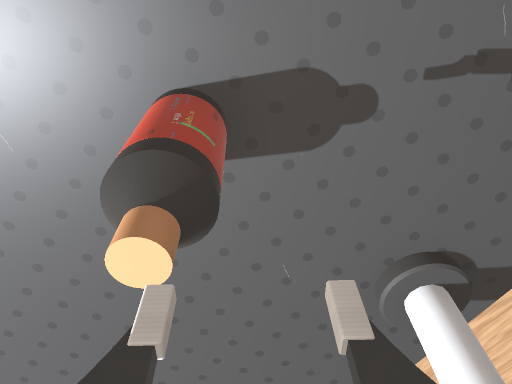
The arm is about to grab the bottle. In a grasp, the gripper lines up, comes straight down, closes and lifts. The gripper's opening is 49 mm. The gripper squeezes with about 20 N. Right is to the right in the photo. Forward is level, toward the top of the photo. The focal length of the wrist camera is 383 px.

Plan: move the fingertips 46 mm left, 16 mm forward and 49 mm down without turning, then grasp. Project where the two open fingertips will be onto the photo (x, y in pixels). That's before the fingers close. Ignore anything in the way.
[77, 179] and [196, 176]

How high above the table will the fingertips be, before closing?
142 mm

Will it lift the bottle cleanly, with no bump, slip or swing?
No

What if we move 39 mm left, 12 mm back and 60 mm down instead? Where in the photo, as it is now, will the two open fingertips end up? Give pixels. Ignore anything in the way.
[114, 220] and [217, 218]

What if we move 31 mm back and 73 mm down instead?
[203, 233] and [295, 231]
